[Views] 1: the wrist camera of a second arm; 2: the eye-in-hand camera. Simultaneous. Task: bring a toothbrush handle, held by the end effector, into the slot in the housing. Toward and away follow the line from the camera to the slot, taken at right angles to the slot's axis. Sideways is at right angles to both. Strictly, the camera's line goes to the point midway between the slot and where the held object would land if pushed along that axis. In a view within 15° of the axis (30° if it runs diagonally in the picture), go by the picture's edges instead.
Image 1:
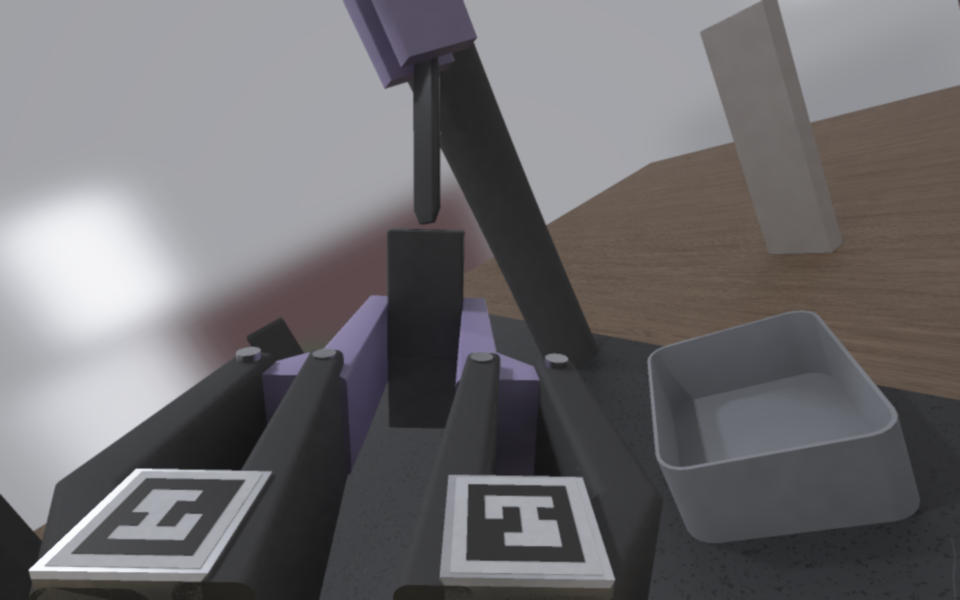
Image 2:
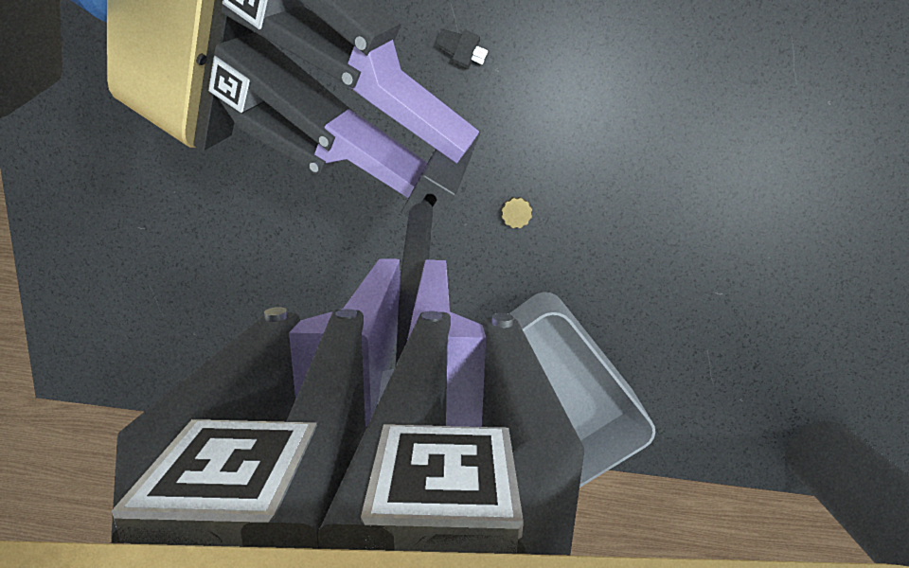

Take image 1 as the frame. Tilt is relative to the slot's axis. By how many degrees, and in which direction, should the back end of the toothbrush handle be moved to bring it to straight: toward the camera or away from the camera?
12°, toward the camera

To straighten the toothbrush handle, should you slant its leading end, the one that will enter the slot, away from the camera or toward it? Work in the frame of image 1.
away

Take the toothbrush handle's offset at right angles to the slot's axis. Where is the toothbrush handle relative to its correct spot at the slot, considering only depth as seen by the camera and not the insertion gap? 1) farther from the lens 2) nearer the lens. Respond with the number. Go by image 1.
2

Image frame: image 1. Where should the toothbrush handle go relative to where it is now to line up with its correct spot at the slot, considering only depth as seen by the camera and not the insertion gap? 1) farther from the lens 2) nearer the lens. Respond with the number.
1

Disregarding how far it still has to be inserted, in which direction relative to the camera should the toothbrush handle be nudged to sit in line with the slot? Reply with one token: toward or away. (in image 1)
away
